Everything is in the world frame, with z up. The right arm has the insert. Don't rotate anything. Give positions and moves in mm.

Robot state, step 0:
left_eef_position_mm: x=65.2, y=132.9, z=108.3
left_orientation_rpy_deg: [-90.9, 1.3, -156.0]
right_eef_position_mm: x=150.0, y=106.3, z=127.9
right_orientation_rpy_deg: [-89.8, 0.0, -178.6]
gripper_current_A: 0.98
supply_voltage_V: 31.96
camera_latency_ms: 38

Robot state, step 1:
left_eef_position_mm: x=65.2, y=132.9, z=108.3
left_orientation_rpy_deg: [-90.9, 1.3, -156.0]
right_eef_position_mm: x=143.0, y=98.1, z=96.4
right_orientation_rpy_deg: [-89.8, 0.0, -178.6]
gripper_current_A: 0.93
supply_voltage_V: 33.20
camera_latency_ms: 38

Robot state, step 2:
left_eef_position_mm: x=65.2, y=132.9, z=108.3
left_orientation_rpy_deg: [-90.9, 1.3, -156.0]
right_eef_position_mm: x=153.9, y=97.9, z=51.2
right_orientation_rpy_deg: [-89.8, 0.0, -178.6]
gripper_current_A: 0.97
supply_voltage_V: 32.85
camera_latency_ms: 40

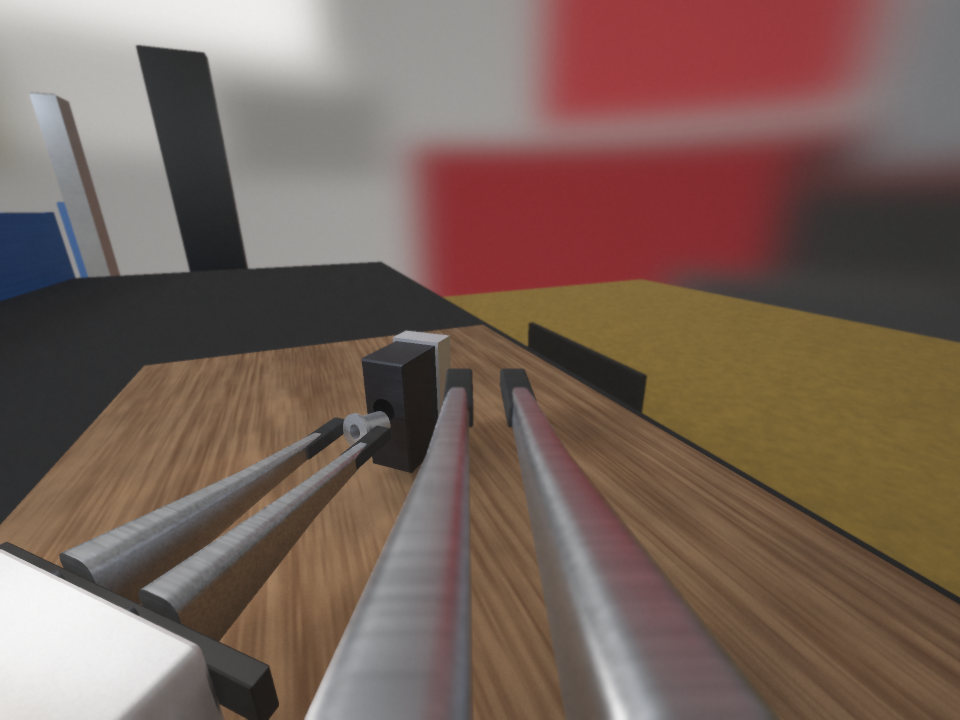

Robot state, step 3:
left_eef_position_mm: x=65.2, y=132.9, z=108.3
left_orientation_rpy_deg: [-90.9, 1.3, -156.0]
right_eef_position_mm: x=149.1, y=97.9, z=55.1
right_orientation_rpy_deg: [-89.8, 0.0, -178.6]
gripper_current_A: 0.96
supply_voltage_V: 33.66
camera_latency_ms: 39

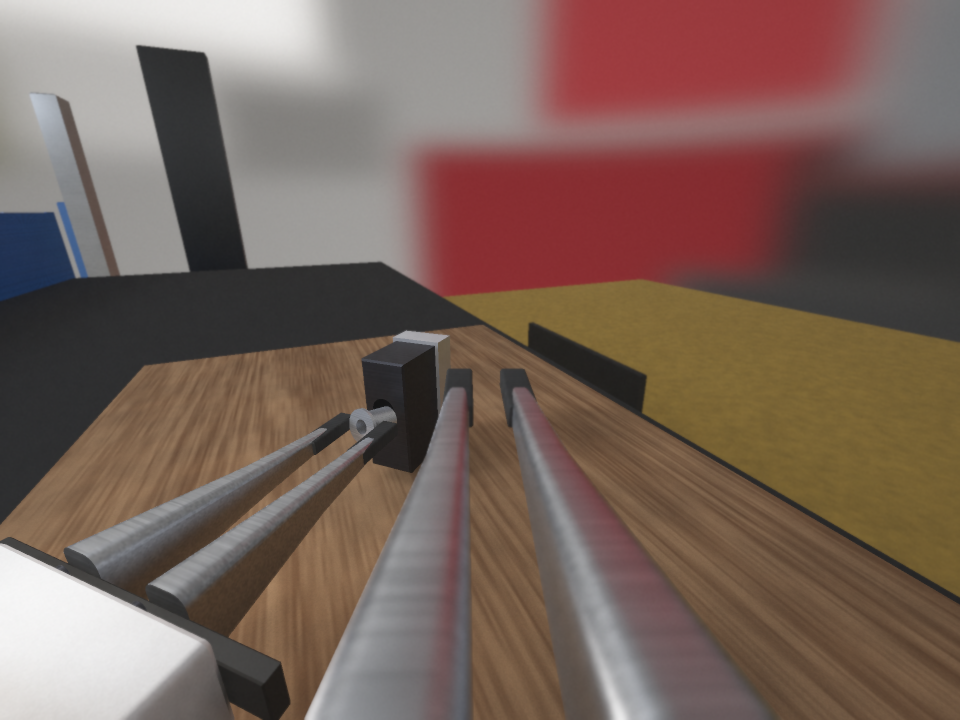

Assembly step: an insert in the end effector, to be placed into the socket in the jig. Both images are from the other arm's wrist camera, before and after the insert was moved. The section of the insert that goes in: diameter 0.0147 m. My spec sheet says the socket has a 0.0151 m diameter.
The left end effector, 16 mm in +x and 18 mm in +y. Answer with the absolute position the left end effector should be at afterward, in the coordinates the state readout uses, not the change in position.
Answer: x=81.2, y=150.9, z=108.3
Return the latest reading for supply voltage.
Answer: 33.66 V
